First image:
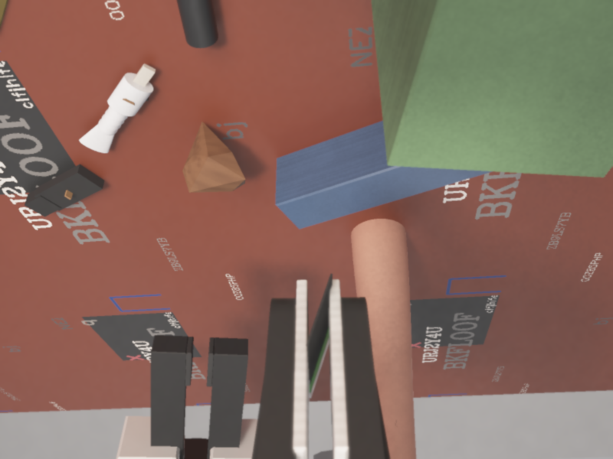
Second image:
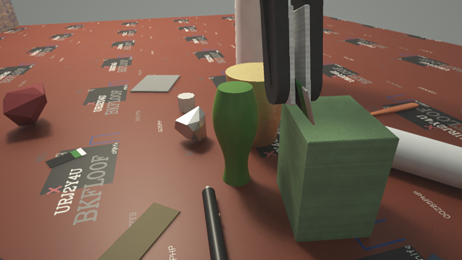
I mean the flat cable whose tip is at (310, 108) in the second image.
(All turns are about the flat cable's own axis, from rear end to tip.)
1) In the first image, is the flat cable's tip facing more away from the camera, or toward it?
Away
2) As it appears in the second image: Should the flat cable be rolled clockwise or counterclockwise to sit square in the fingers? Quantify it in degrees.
18.5° clockwise
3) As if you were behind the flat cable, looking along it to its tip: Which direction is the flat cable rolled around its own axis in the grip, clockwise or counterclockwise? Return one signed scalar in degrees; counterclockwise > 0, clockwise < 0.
-18.5
